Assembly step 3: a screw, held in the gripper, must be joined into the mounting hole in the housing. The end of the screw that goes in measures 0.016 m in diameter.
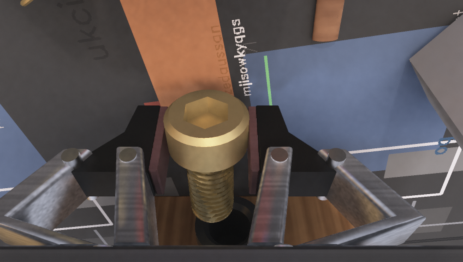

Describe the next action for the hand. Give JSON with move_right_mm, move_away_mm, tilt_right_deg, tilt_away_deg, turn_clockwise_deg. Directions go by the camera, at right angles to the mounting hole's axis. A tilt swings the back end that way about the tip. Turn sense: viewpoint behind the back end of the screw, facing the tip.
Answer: {"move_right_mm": 6.2, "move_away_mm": 0.5, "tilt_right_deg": 0, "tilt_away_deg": 0, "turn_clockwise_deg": 0}
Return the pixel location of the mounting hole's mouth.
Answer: (229, 223)
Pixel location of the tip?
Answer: (212, 205)
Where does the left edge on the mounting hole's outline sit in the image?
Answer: (208, 224)
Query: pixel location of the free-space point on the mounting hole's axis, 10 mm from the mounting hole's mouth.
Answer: (229, 209)
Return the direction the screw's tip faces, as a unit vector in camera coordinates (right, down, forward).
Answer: [0.00, 0.73, 0.68]
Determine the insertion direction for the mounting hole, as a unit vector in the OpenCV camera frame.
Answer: [0.00, 0.73, 0.68]
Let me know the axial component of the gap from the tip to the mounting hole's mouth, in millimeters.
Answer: 14.2 mm
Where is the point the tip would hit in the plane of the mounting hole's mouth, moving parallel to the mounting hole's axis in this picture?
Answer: (214, 225)
